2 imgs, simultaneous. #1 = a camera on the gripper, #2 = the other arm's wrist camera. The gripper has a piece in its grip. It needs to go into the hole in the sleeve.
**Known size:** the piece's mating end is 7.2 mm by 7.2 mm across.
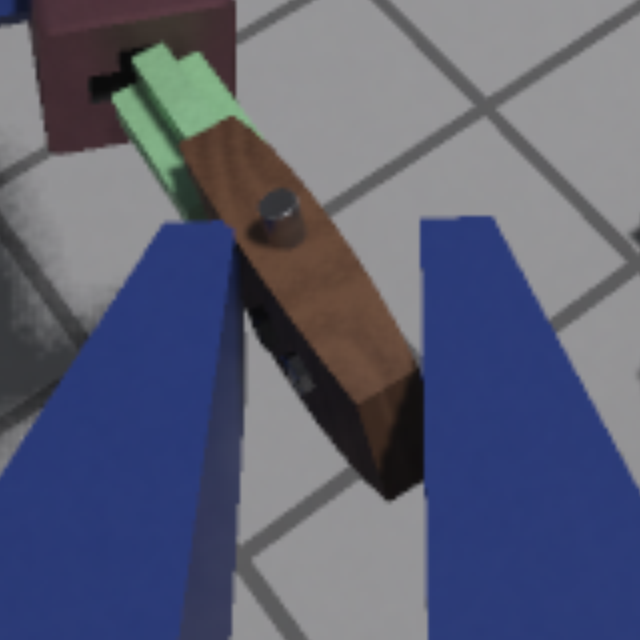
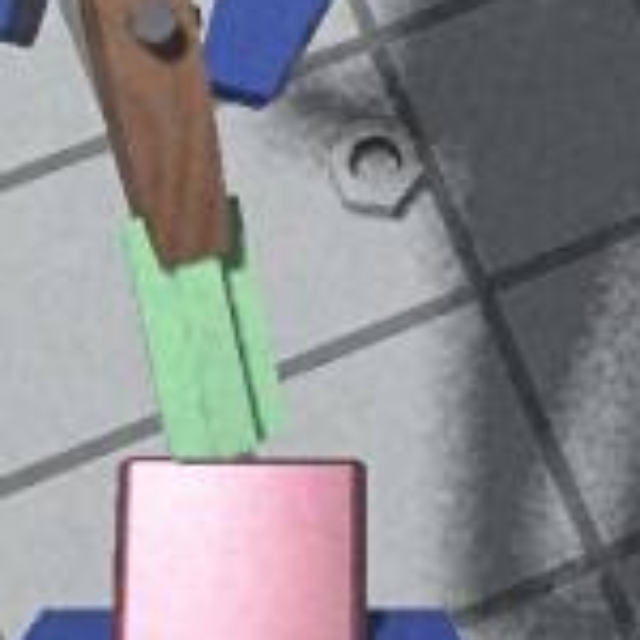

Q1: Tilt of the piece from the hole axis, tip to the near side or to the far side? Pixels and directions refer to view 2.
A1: far side

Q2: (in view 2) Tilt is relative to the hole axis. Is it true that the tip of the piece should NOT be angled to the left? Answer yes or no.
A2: no

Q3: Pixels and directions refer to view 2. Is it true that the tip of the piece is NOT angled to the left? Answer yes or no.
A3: yes

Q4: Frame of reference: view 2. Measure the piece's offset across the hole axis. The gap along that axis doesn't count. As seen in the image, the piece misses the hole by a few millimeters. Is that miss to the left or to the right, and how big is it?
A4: To the left, 1.1 mm

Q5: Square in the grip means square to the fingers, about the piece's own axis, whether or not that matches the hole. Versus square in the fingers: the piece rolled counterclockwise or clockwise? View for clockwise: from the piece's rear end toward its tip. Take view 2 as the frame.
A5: counterclockwise
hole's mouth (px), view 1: [141, 81]
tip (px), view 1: [158, 85]
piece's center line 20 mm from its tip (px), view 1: [269, 245]
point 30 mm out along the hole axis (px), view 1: [216, 450]
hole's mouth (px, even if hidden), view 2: [247, 469]
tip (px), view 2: [229, 446]
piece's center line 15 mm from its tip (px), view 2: [176, 204]
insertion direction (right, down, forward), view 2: [0.00, 0.94, -0.35]
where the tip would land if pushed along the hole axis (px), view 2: [228, 468]
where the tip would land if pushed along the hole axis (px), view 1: [155, 72]

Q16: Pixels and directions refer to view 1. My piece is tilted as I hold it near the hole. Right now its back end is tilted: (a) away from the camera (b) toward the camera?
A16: b
